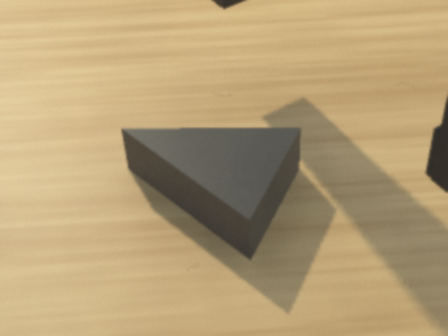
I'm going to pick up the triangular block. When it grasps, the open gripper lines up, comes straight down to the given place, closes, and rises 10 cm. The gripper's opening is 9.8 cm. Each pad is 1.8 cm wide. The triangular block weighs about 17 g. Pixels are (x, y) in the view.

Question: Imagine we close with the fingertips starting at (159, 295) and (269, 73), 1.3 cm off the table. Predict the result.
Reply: It's held firmly, and lifts cleanly.
